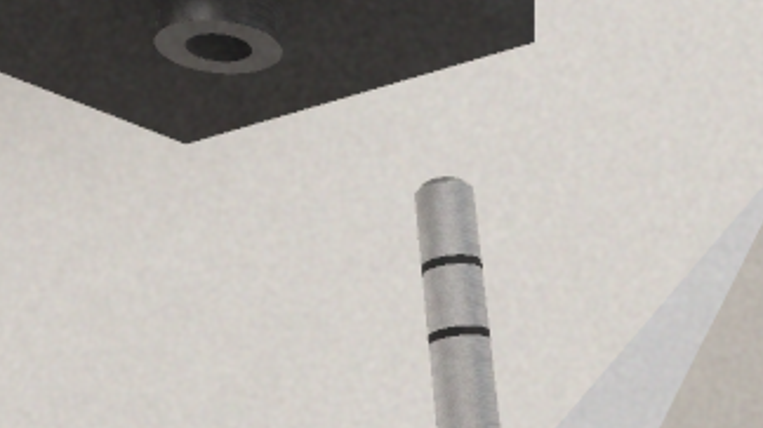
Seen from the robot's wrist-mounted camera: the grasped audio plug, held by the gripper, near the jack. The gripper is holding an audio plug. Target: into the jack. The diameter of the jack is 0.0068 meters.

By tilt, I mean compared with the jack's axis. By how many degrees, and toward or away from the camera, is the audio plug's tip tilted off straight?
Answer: 3 degrees, away from the camera.
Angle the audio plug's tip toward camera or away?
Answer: toward
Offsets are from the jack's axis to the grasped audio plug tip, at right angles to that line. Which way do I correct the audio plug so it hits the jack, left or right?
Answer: left
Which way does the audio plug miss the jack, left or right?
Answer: right
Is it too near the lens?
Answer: No
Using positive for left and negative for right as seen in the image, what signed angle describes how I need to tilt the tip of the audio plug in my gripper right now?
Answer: -6°
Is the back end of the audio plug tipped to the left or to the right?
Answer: right
